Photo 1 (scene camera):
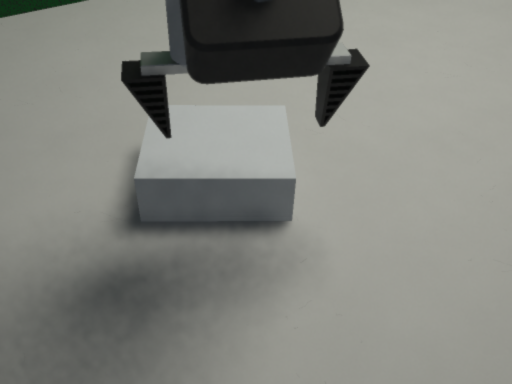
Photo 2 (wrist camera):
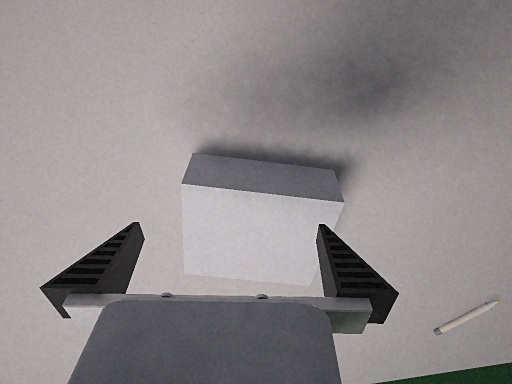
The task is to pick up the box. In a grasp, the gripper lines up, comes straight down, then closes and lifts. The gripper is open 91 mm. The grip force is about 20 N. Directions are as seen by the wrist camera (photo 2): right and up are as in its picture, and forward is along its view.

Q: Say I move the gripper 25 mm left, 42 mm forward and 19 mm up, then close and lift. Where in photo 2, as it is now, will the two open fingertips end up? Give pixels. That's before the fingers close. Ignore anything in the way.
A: (128, 193) and (265, 194)

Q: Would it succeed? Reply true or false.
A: false

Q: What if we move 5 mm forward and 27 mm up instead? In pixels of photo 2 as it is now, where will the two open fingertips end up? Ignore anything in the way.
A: (146, 180) and (315, 181)

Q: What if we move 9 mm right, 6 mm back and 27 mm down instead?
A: (155, 286) and (337, 289)

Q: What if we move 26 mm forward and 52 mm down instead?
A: (158, 310) and (308, 313)

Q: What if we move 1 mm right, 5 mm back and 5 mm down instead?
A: (140, 242) and (321, 244)

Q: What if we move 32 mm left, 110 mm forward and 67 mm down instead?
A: (154, 288) and (255, 290)

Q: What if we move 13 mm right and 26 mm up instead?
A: (166, 181) and (341, 183)

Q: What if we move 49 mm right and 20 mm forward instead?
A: (238, 226) and (394, 228)
